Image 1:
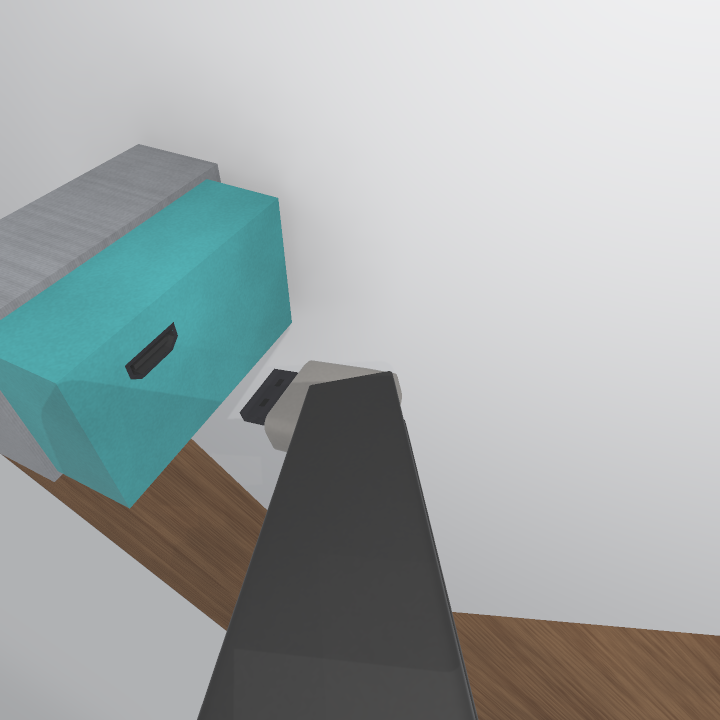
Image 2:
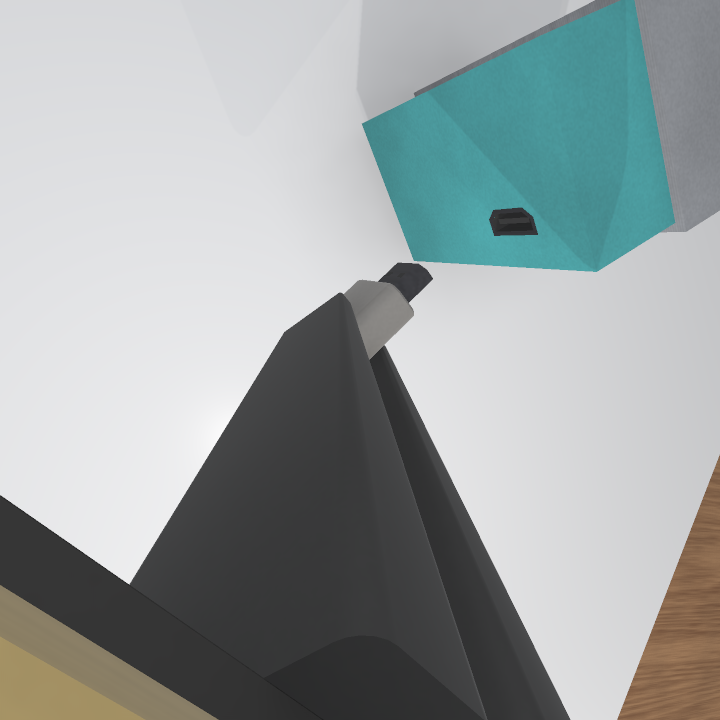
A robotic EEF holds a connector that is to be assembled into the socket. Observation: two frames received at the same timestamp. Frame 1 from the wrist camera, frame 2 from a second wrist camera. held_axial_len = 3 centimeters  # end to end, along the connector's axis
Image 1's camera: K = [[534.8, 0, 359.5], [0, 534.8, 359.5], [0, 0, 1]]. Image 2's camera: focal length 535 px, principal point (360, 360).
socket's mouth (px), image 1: (154, 353)
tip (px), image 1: (260, 396)
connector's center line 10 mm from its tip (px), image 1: (296, 403)
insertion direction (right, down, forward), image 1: [-0.90, -0.32, 0.30]
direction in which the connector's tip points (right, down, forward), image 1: [-0.87, -0.12, 0.47]
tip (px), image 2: (413, 269)
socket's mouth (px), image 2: (511, 222)
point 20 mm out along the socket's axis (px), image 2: (447, 257)
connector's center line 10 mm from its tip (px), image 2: (383, 298)
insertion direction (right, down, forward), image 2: [0.83, -0.49, 0.27]
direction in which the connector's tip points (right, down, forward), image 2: [0.71, -0.69, 0.16]
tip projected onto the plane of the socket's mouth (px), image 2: (507, 217)
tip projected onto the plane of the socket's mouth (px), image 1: (157, 355)
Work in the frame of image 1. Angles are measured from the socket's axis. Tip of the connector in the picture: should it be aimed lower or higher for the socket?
higher
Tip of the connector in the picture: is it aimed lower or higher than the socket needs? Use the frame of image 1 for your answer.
lower
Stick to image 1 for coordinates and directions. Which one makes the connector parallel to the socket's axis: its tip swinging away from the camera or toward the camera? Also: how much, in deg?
12 degrees toward
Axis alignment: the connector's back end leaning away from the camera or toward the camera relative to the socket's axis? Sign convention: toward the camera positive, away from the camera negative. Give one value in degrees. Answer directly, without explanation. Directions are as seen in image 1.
12
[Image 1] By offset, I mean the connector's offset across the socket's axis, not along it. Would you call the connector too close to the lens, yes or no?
No
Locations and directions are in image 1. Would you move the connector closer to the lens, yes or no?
Yes
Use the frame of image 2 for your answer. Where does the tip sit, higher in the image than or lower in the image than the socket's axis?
higher
